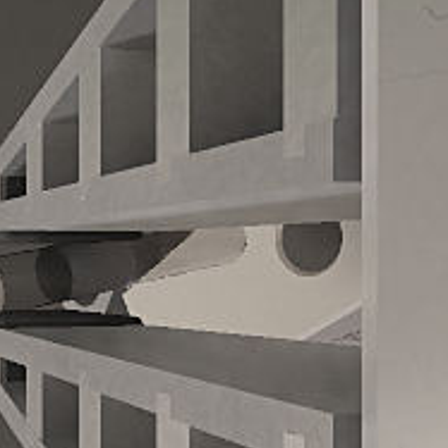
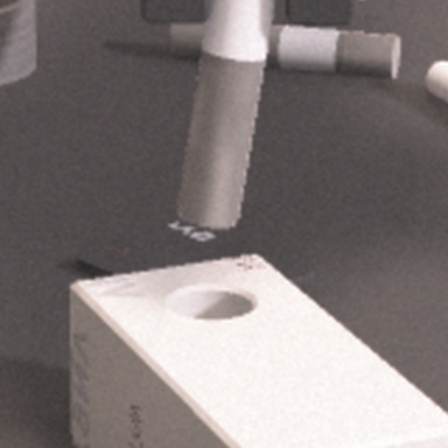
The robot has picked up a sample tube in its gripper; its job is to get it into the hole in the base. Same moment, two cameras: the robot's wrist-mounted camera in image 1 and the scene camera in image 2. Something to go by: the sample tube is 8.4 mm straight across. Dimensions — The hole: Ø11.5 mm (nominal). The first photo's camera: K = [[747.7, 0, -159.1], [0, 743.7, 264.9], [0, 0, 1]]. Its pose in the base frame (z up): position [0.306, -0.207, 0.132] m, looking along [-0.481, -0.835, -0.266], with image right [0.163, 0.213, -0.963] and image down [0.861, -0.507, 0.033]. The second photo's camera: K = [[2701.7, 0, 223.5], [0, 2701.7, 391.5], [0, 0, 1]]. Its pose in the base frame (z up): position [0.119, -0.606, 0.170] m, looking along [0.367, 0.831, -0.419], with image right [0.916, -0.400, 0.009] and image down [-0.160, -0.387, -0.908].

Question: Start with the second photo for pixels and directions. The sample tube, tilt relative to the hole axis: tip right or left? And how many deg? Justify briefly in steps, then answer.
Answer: Tip at (206, 219)
20 mm back along its center line: (230, 75)
If it were straight, that would be at (208, 77)
The difference has a component of 22.3 px right
At about 7.56 px/mm, that's 22.3 / 7.56 = 2.9 mm
Its rear end leans asin(2.9 / 20) = 8° that way, so its tip points left
Final answer: left, 8°

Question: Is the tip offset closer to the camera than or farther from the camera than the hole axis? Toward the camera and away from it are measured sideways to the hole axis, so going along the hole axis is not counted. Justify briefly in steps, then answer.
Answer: The second photo: tip at (206, 219), hole at (212, 301)
The first photo: tip at (226, 237), hole at (307, 237)
Let g be the gap along the axis, d the offset away from the second photo's camera, and s the offset to the right in the second photo
s ≈ -0.8 mm
In the second photo it looks 11.1 mm out along the axis: 0.92 g + 0.39 d = 11.1
In the first photo it looks 11.2 mm out along the axis: 0.68 g - 0.73 d - 0.1 s = 11.2
Solving: g = 13.3 mm, d = -2.9 mm
Final answer: closer

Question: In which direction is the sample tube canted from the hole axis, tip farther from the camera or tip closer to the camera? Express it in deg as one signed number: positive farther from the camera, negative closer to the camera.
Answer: -5
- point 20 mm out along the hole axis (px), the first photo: (205, 240)
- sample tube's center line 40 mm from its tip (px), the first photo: (23, 280)
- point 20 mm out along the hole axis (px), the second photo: (213, 165)
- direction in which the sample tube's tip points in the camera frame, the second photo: [-0.16, 0.93, 0.33]
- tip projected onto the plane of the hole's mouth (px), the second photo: (206, 310)
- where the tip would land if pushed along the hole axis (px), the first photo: (291, 236)
